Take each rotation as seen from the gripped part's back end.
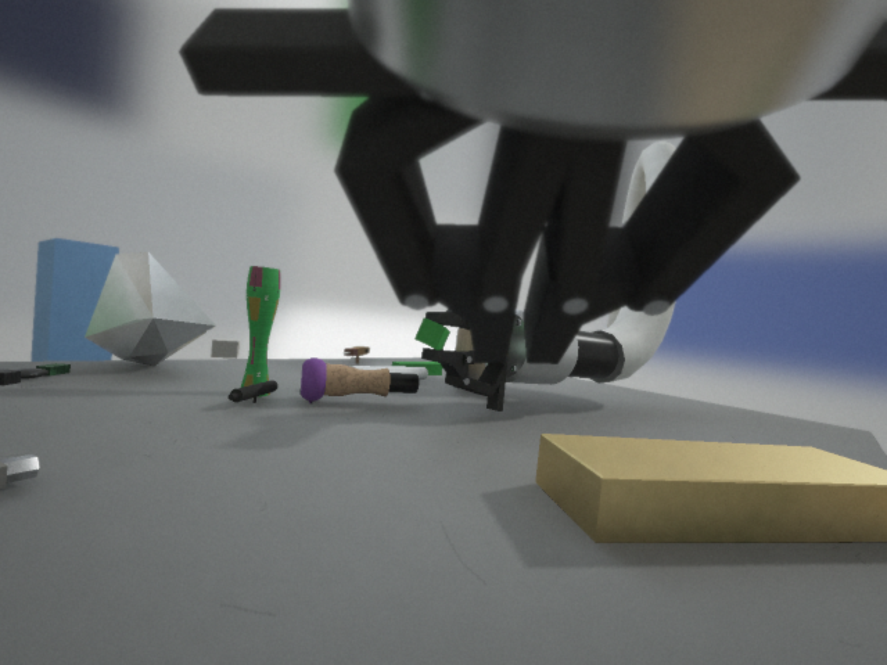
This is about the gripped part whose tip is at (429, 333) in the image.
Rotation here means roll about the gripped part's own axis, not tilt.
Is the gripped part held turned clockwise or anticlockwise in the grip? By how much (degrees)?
18° anticlockwise
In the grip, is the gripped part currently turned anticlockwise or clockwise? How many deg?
18° anticlockwise
